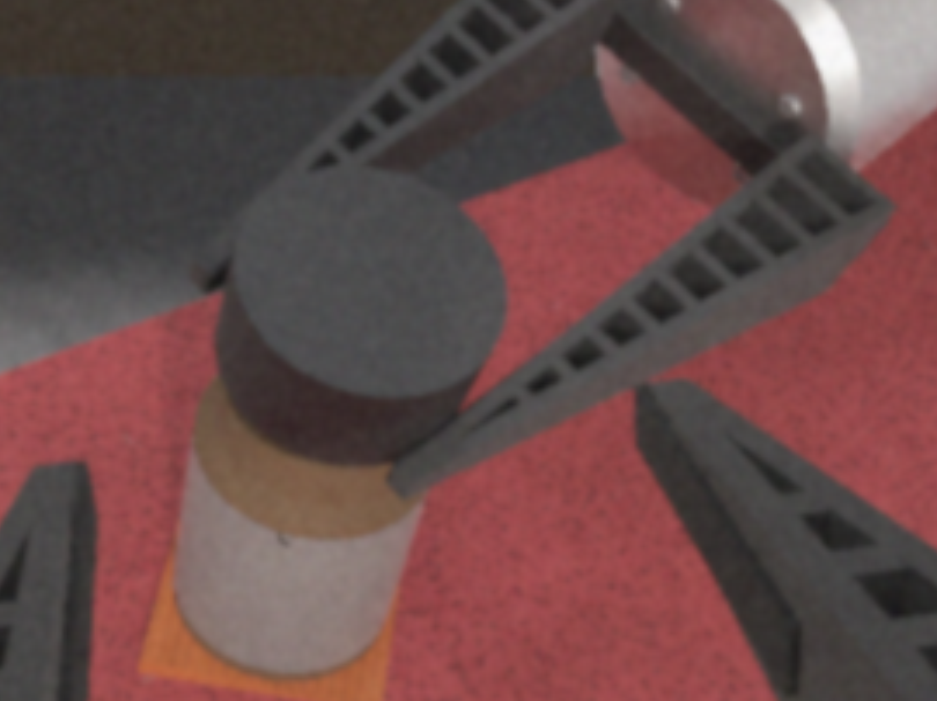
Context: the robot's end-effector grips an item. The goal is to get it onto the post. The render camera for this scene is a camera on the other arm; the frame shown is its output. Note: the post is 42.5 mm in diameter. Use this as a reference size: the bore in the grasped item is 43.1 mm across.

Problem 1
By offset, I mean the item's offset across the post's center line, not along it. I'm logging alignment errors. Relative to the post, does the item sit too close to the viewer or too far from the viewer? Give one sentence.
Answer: It sits too close to the viewer.
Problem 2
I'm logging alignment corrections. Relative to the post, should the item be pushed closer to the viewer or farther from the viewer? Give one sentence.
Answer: It should be pushed farther from the viewer.
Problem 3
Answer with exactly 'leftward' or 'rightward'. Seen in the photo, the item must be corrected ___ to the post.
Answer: leftward
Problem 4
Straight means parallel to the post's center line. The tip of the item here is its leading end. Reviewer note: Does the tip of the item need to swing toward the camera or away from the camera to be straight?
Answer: The tip needs to swing 10.7° toward the camera.
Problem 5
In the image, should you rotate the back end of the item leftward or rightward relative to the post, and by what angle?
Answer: Leftward, 4.9°
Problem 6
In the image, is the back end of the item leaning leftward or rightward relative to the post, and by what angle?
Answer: Rightward, 4.9°
